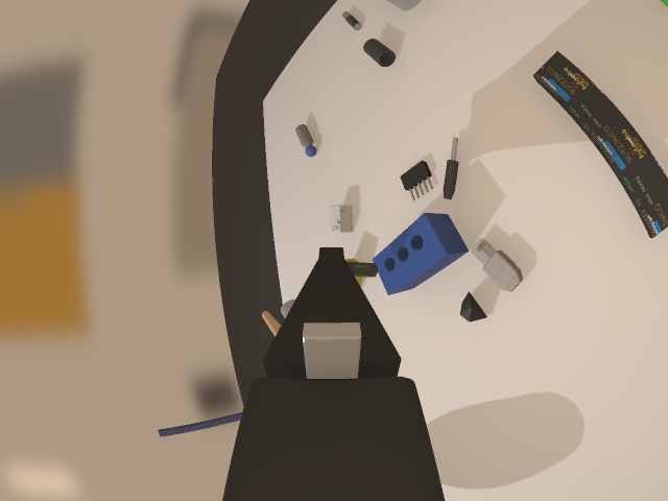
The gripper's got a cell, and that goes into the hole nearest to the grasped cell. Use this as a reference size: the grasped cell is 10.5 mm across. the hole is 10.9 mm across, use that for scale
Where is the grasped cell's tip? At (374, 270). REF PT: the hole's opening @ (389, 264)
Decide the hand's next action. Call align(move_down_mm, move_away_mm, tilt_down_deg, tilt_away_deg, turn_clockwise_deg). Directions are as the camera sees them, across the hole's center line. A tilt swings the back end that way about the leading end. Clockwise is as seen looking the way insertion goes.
align(-2.7, -4.6, 9, -6, 0)
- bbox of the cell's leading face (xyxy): [370, 263, 378, 277]
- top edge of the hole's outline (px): (388, 257)
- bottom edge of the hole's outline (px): (390, 271)
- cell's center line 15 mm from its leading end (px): (357, 269)
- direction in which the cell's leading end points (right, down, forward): [0.89, 0.08, 0.46]
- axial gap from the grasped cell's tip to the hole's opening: 12.6 mm
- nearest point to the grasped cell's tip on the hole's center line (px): (377, 266)
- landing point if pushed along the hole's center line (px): (385, 268)
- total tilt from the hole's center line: 11.1°
